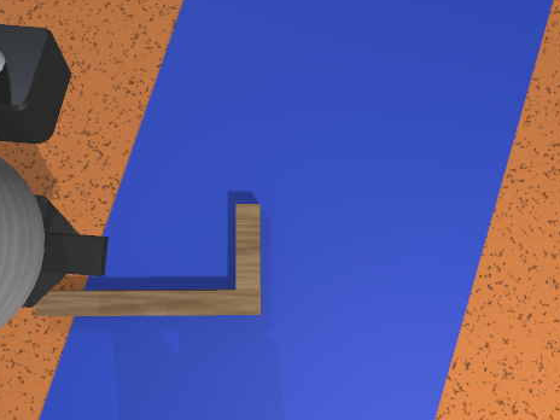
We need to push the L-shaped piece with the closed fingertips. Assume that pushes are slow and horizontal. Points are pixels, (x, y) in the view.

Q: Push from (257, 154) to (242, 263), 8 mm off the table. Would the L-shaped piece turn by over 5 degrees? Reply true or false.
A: true
